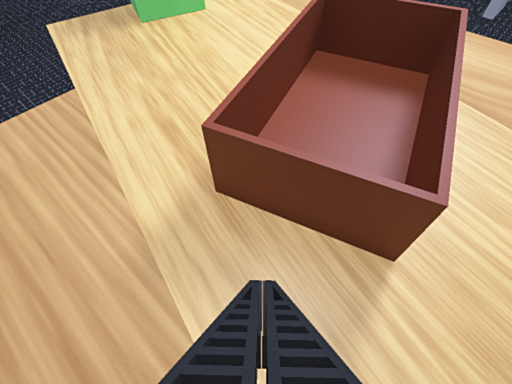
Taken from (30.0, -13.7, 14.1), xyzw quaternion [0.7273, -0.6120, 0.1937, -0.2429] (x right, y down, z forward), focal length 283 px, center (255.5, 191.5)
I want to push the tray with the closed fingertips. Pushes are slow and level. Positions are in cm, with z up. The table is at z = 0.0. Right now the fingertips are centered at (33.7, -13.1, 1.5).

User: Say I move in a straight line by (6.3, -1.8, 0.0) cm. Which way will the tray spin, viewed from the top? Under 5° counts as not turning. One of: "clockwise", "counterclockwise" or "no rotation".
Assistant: no rotation

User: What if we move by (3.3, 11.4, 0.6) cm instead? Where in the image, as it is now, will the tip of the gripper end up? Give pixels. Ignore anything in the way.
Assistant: (60, 190)

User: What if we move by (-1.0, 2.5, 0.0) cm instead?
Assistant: (200, 306)

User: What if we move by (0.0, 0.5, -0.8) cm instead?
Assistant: (251, 296)
